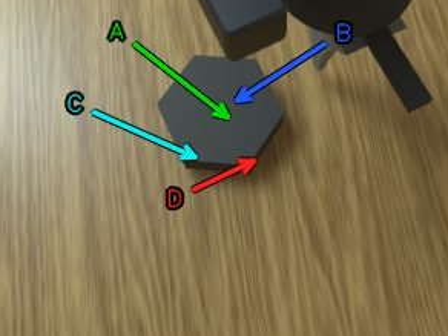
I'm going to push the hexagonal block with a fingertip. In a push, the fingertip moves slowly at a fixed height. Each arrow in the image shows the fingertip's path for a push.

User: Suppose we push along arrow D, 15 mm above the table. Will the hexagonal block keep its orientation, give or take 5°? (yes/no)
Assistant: no
